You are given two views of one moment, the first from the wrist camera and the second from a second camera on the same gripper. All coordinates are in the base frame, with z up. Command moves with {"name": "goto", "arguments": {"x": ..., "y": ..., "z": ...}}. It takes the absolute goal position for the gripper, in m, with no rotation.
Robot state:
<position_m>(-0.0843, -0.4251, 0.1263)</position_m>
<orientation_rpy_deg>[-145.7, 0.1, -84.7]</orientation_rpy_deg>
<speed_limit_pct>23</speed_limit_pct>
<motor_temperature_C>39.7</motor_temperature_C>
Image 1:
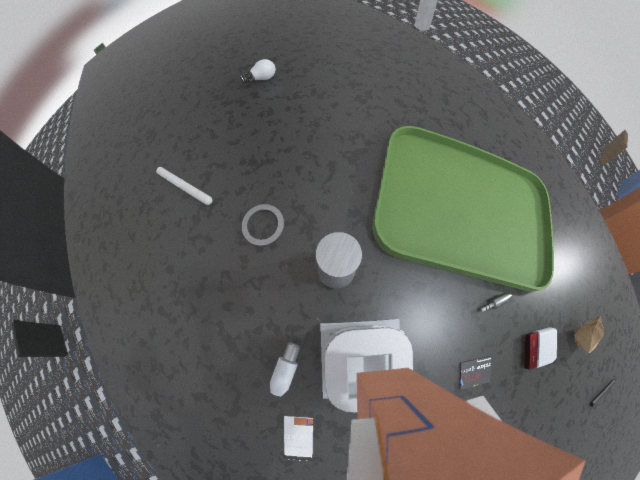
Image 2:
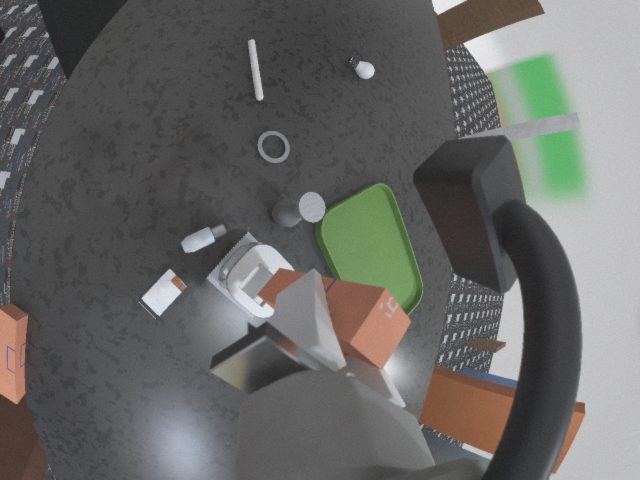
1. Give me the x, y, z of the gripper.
(-0.0843, -0.4251, 0.1263)
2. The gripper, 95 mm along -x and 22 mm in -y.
{"name": "goto", "arguments": {"x": -0.1793, "y": -0.4471, "z": 0.1263}}
